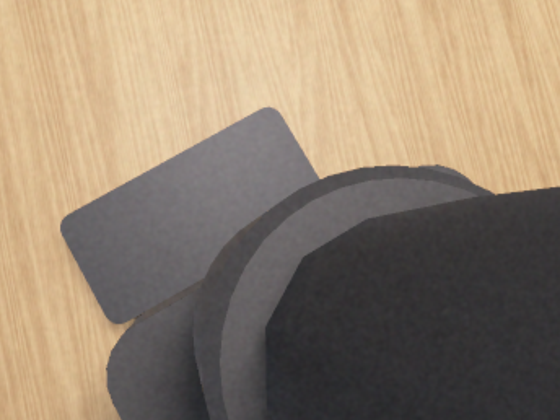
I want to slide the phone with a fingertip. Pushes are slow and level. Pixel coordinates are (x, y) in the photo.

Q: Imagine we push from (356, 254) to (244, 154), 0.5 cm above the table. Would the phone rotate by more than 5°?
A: Yes.
